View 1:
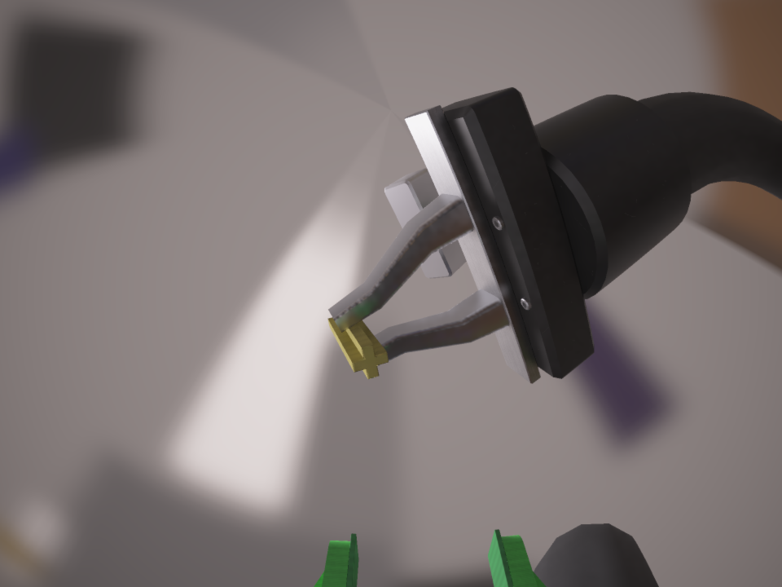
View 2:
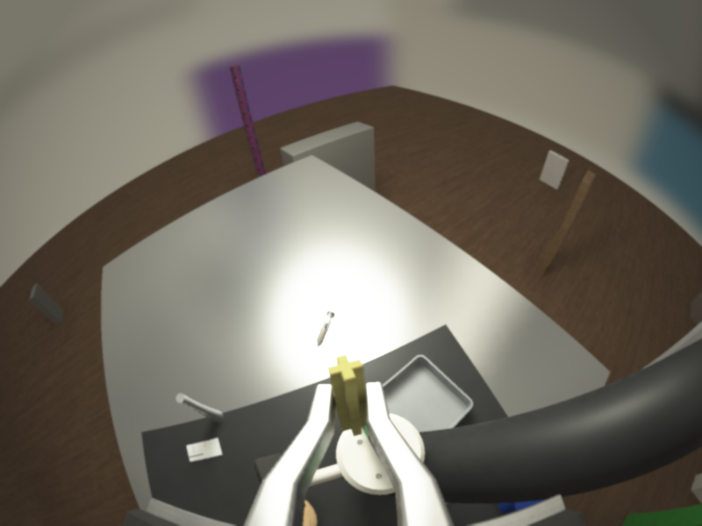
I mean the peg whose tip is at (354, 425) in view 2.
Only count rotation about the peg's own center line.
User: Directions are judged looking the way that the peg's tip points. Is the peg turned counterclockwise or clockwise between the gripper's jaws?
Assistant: counterclockwise

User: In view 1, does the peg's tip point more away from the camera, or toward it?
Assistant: toward

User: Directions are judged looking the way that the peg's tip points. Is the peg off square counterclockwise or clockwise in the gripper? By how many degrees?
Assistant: counterclockwise, 17°
